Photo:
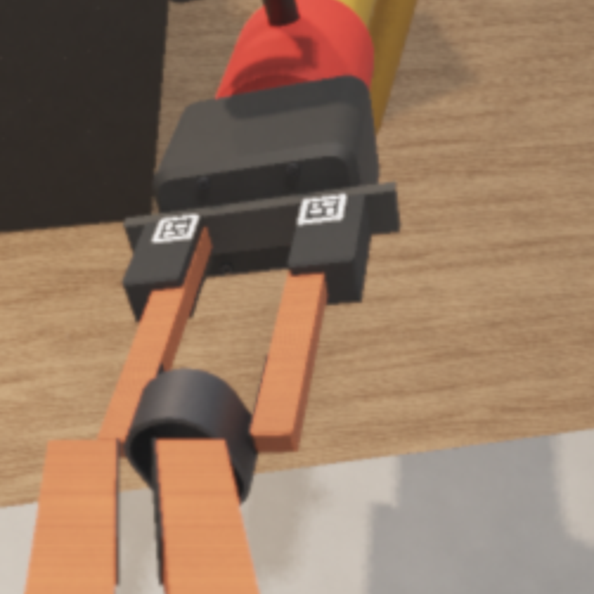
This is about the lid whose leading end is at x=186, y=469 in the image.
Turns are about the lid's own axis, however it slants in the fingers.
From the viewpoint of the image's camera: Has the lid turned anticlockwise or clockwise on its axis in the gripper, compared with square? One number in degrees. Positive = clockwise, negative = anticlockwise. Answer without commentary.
-17
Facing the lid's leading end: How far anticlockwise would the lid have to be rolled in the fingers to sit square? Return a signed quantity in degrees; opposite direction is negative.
-17
